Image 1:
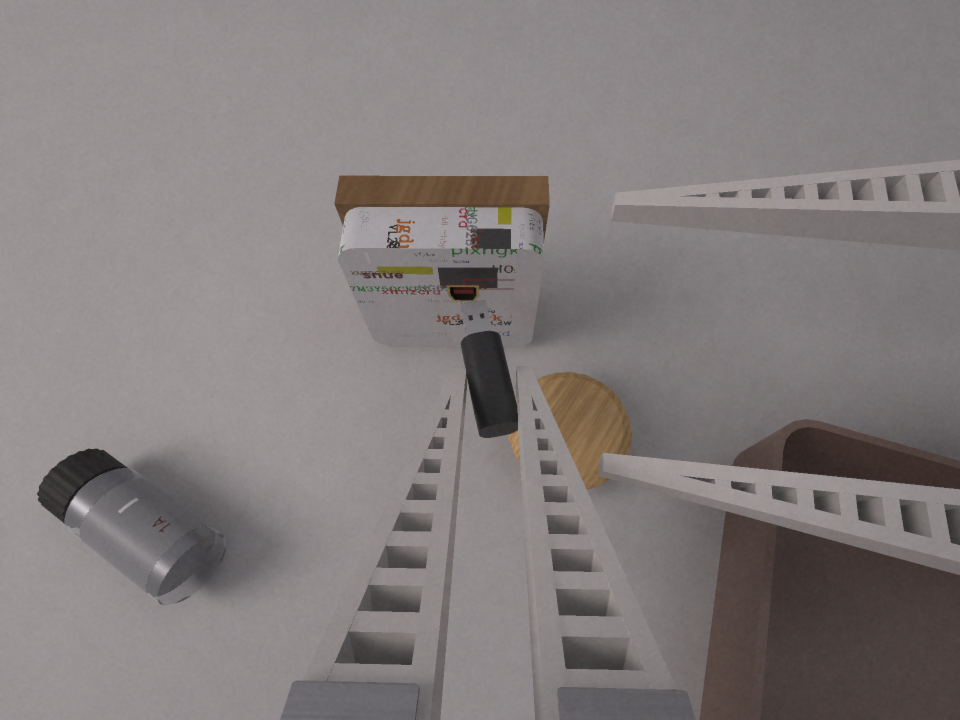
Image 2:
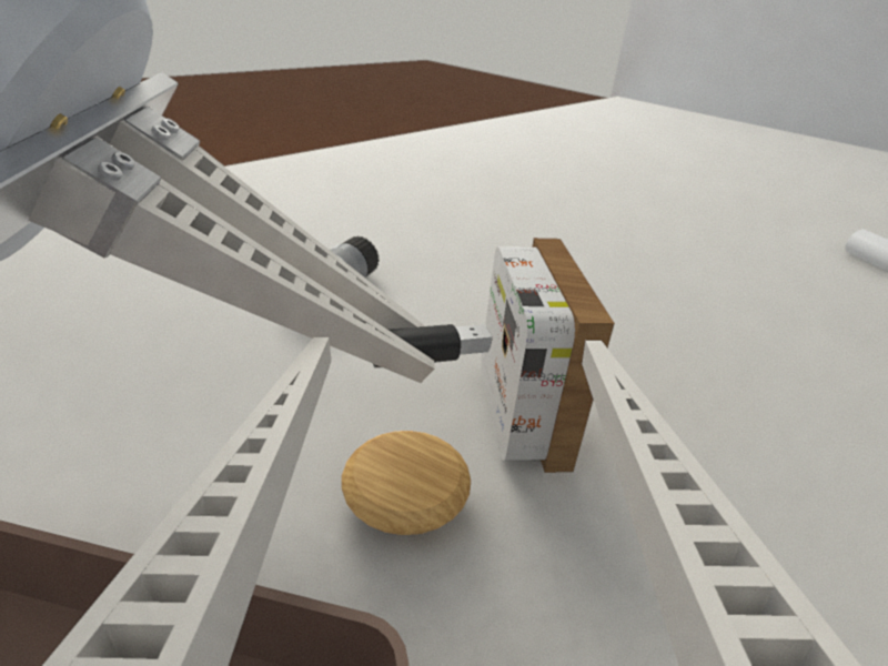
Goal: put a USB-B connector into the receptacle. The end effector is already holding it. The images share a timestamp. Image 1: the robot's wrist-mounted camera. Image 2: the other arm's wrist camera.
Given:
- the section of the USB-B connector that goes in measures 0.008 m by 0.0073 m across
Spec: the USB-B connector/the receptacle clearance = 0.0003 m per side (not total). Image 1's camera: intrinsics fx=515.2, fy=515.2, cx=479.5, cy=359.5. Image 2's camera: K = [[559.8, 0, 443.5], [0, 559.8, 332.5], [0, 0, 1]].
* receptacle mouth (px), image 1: (463, 293)
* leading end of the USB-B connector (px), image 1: (473, 307)
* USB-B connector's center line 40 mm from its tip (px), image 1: (499, 426)
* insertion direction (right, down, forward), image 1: [0.02, -0.91, 0.42]
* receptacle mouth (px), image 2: (505, 342)
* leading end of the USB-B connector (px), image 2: (487, 339)
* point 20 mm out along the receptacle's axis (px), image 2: (450, 342)
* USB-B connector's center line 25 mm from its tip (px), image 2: (419, 345)
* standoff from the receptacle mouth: 7 mm
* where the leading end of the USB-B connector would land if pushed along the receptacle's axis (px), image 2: (508, 339)
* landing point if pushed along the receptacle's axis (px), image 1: (473, 287)
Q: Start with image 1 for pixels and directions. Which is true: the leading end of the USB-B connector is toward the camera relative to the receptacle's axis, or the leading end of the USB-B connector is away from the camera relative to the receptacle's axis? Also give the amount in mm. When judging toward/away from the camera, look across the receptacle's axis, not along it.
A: toward, 4 mm
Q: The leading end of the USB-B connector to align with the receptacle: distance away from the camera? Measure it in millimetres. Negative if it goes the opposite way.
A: 4
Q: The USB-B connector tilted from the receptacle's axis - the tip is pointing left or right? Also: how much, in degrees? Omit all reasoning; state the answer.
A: left, 12 deg
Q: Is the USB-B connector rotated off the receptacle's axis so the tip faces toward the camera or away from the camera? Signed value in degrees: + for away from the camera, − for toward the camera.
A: 2
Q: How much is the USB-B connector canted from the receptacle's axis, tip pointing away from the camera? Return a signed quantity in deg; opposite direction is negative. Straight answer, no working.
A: 2
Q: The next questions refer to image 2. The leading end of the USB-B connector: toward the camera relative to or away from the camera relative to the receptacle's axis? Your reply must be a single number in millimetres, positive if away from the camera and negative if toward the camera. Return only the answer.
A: -5
